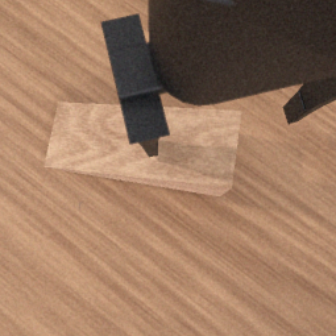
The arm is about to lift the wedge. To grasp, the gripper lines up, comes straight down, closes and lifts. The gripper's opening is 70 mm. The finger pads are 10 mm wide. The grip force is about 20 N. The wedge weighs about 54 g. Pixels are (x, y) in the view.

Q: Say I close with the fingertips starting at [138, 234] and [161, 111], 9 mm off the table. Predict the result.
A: It's held firmly, and lifts cleanly.
